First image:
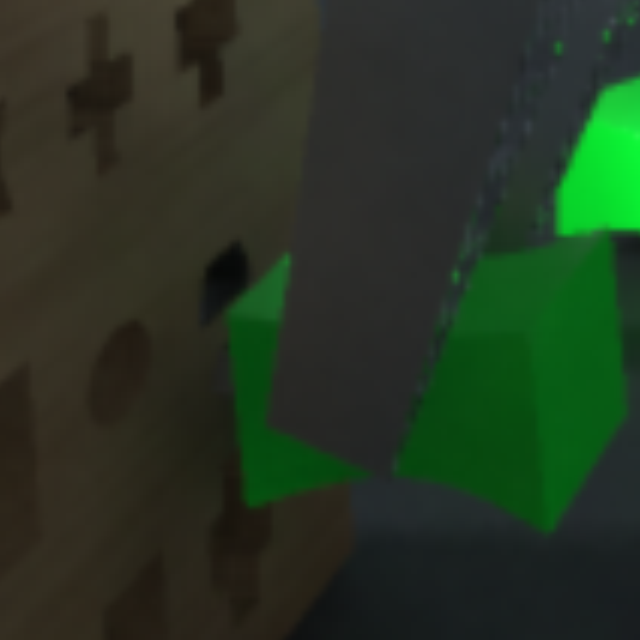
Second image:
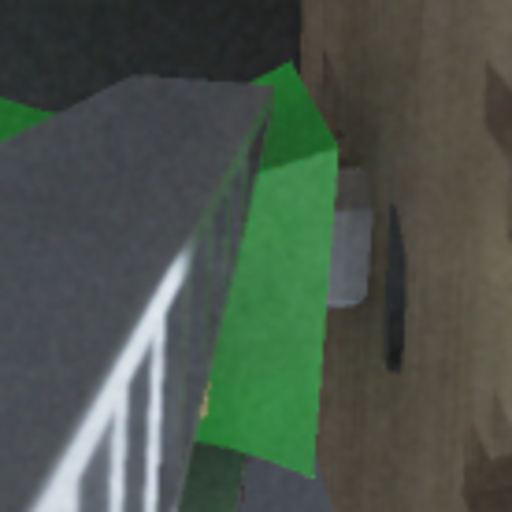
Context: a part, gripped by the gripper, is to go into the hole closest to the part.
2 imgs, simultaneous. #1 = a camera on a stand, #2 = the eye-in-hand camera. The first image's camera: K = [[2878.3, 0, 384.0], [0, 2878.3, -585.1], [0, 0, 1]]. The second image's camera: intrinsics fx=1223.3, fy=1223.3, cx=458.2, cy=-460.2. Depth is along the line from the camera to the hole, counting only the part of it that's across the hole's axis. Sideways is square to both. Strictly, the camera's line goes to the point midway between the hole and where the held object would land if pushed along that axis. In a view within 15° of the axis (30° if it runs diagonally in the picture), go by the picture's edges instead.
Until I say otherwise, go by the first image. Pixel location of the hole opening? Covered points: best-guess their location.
(224,279)

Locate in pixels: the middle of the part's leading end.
(235,351)

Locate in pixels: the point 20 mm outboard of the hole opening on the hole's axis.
(386,286)

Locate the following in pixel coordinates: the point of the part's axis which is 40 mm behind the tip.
(561,372)

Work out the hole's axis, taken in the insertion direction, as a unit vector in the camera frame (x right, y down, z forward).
[-0.95, 0.05, 0.31]

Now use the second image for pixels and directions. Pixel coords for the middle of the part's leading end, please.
(365,244)

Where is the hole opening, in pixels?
(395,297)

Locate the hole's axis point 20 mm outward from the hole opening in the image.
(190,332)

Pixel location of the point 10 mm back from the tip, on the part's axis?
(270,254)

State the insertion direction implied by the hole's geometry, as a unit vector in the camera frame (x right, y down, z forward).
[0.95, 0.04, 0.32]

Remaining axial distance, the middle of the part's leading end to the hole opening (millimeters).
1.0 mm

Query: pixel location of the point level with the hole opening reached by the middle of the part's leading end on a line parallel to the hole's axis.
(374,242)

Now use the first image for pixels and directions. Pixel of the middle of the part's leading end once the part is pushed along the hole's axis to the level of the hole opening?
(227,351)

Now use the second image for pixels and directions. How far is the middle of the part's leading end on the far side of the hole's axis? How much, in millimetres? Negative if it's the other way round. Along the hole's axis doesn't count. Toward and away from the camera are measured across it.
6.6

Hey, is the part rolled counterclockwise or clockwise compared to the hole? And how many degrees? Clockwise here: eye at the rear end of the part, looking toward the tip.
counterclockwise, 4°

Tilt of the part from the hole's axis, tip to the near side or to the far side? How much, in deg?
far side, 2°

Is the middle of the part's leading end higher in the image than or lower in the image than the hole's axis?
higher

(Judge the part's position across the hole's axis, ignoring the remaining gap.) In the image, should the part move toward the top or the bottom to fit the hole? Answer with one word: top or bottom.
bottom

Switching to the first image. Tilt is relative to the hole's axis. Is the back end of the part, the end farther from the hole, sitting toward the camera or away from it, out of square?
Toward the camera

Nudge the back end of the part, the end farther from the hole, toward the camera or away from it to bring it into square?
Away from it

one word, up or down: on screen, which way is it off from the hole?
down

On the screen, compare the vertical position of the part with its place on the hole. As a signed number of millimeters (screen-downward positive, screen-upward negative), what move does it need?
-8.0 mm
